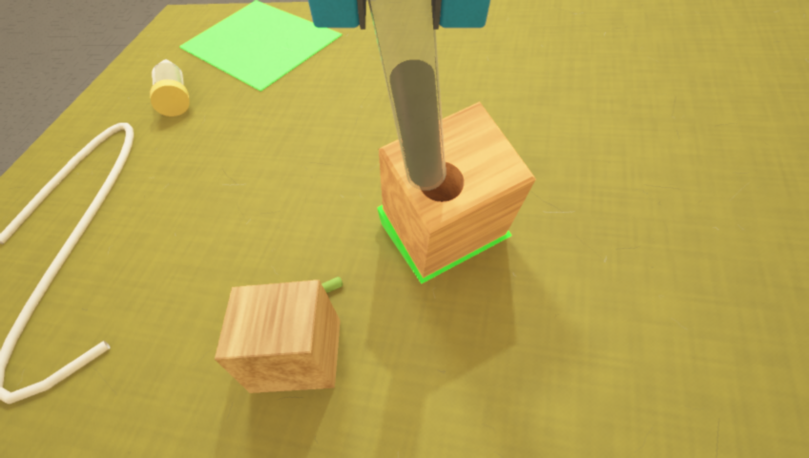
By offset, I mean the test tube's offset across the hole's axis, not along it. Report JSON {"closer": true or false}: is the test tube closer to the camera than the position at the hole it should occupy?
{"closer": true}

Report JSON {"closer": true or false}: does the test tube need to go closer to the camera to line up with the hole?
{"closer": false}

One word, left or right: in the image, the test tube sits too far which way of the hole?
left

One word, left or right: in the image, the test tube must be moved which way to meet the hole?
right

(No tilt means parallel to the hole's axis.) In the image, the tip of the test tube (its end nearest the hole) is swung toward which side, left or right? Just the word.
right
